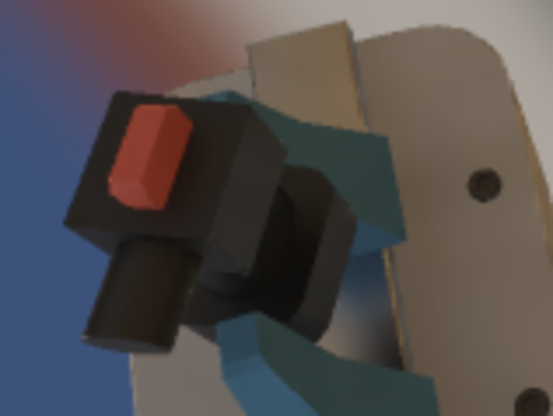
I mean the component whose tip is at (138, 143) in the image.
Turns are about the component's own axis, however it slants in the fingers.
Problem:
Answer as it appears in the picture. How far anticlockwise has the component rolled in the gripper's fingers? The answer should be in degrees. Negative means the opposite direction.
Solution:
-23

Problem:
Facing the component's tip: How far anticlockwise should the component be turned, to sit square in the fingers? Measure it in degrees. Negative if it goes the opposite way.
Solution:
+23

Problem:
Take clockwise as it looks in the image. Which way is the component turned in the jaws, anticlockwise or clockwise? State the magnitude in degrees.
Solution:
Clockwise, 23°
